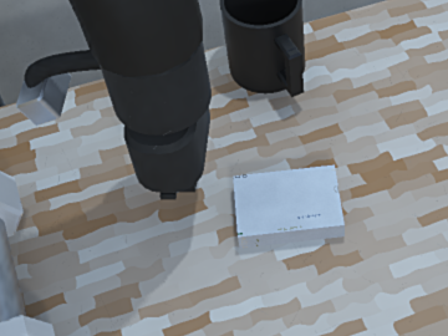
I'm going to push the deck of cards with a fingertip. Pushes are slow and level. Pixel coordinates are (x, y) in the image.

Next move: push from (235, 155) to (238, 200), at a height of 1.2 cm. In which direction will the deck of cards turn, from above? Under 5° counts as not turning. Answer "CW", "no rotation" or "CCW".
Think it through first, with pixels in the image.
In the image, it goes mostly down.
The center of mass is at (288, 205).
The push's line passes left of the center of mass.
Pushing down, left of the center of mass, turns it counterclockwise.
Answer: CCW
